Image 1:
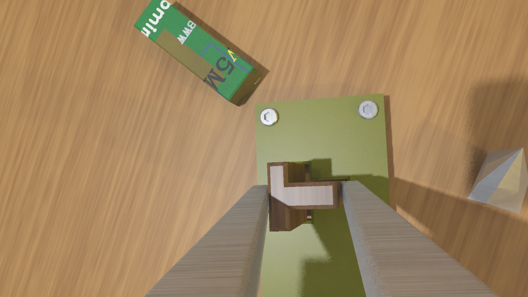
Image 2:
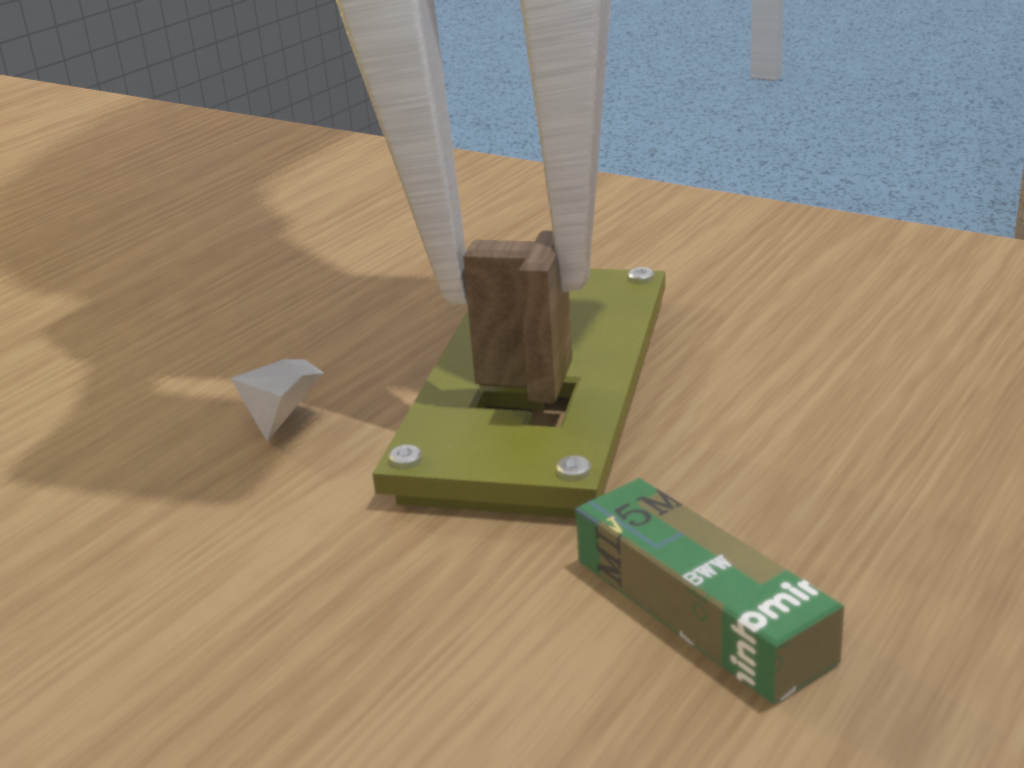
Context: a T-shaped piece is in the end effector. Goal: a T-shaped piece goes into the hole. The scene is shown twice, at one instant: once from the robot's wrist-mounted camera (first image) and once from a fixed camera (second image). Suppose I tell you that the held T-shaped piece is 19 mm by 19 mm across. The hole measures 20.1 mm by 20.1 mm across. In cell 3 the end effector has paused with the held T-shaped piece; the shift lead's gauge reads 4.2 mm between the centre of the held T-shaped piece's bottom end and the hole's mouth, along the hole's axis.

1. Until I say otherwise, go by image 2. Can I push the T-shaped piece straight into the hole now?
Yes. It's lined up and straight, so guide it straight in.
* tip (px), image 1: (317,192)
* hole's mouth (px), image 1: (318,192)
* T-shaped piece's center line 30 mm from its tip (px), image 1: (302,195)
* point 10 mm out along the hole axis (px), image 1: (314,192)
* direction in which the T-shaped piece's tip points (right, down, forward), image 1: [0.25, 0.07, 0.97]
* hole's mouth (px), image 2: (522,398)
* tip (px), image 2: (521,382)
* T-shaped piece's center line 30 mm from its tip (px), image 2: (512,255)
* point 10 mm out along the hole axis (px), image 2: (519,358)
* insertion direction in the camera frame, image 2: [0.07, 0.87, 0.49]
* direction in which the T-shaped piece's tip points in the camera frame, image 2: [0.07, 0.87, 0.49]
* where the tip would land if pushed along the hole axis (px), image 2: (523,398)
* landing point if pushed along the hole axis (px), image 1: (318,192)
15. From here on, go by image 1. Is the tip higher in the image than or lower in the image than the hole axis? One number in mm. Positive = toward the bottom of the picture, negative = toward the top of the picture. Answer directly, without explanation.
0.0
